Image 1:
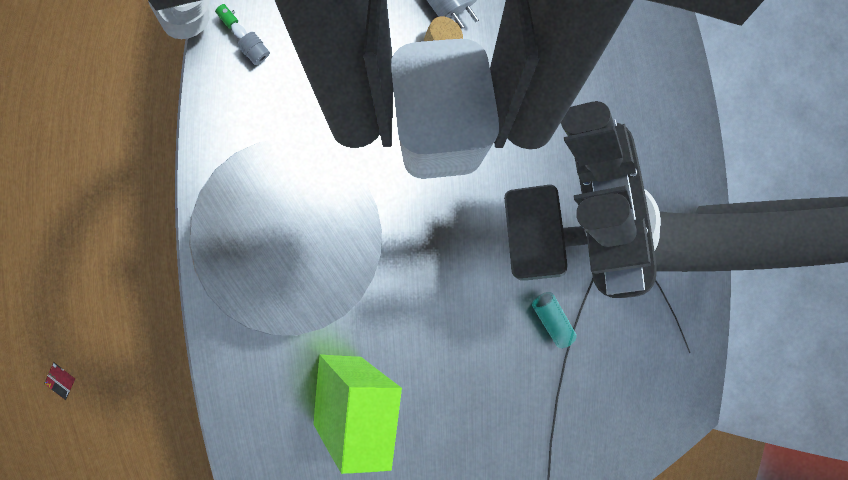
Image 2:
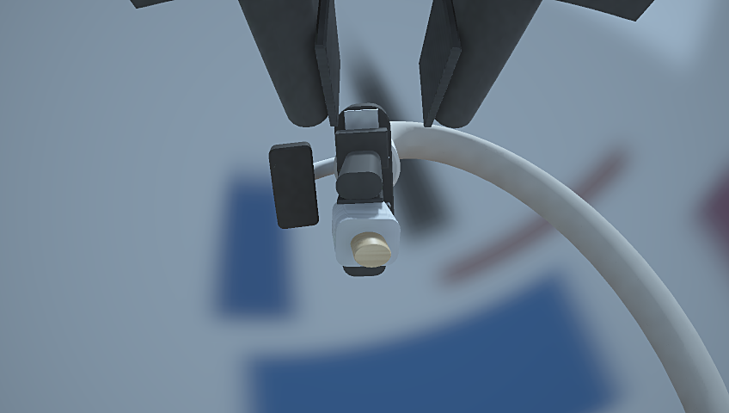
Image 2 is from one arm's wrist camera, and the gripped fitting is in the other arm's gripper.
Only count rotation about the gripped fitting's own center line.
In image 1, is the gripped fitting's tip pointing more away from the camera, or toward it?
away
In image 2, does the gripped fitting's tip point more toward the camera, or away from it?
toward
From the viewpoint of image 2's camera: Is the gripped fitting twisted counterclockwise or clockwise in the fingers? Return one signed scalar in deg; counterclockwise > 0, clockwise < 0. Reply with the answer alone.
-6
